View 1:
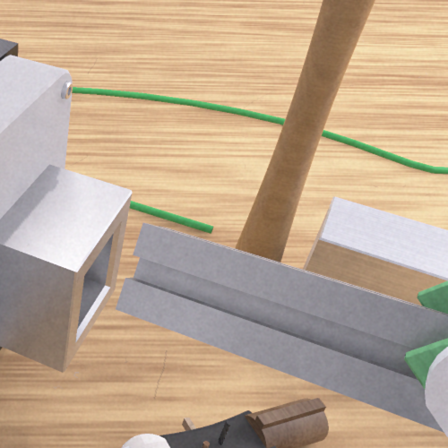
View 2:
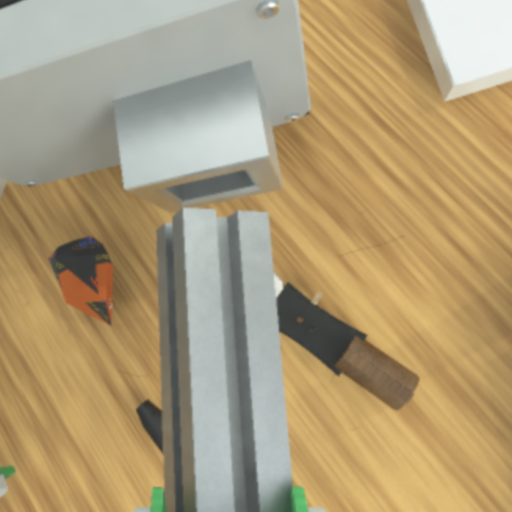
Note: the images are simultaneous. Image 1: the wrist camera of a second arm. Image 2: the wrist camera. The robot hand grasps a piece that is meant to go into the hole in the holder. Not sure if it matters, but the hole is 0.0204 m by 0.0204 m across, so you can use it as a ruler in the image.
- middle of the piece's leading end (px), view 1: [142, 266]
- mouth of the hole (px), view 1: [98, 282]
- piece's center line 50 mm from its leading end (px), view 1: [373, 344]
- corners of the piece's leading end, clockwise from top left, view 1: [143, 222], [167, 227], [141, 305], [115, 309]
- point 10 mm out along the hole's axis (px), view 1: [136, 296]
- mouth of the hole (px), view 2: [210, 189]
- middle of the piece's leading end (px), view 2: [209, 221]
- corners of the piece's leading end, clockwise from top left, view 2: [156, 230], [183, 207], [268, 212], [230, 233]
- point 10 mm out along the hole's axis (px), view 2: [216, 227]
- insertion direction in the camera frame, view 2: [-0.13, -0.97, 0.19]
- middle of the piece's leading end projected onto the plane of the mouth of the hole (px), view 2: [202, 181]
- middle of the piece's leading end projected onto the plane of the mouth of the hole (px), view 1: [103, 252]

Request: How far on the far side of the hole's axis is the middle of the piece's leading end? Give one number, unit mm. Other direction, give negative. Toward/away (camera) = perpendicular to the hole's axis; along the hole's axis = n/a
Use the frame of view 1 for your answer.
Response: -6.2

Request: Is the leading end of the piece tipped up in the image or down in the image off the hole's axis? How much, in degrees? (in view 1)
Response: down, 1 degree

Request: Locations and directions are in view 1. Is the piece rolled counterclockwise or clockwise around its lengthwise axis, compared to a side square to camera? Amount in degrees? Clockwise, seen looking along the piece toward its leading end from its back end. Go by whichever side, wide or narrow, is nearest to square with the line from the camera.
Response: counterclockwise, 5 degrees

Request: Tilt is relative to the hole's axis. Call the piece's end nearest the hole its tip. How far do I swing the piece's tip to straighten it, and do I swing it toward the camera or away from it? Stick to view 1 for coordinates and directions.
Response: 7°, toward the camera

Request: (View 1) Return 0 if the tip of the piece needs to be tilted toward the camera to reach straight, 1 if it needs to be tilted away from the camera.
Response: 0

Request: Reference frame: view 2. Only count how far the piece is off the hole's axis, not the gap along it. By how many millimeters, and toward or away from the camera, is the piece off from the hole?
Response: 9.2 mm toward the camera.

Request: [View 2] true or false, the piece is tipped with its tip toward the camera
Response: false

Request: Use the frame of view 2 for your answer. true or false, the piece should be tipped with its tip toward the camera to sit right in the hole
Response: true
